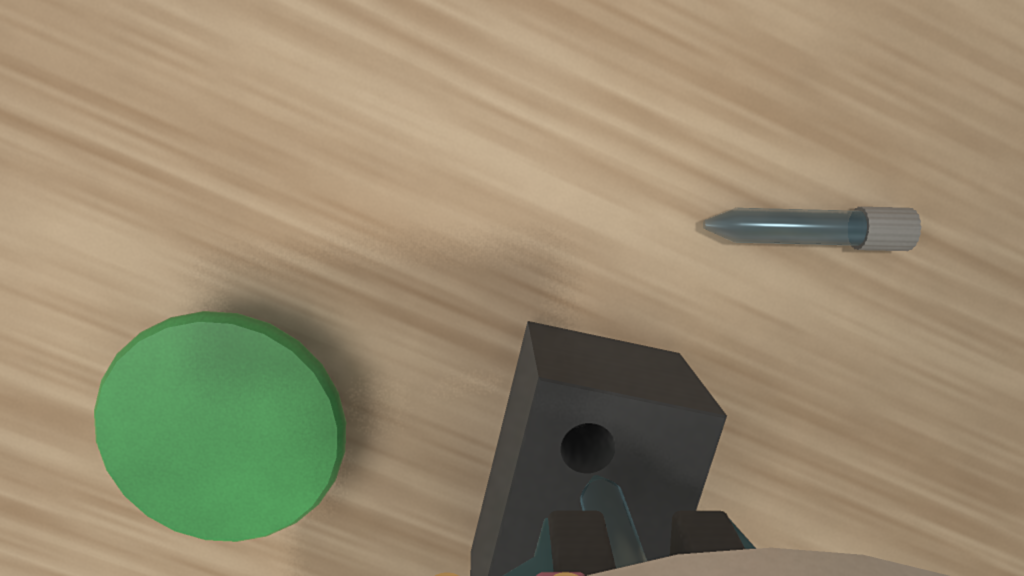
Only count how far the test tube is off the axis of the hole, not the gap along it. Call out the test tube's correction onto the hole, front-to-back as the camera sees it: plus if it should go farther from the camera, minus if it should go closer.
-5.1 mm
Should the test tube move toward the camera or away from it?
toward
